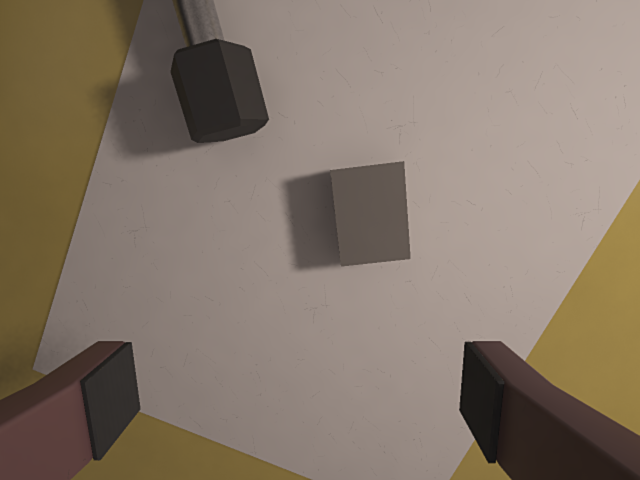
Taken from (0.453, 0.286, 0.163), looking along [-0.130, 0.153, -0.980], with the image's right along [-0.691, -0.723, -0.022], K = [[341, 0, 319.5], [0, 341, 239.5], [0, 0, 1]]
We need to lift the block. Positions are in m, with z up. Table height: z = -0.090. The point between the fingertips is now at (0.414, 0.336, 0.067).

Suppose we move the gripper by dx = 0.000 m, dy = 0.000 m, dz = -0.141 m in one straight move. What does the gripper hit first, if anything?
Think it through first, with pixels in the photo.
Path of the gripper's tip: (297, 375) to (314, 260)
Height above the table: 0.157 m to 0.016 m
After 0.132 m, a finger hits the block at (390, 246).
Answer: The block

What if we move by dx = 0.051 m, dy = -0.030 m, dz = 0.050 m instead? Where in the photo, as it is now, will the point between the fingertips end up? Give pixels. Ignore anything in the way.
(162, 213)

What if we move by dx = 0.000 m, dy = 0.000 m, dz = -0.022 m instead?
(302, 341)
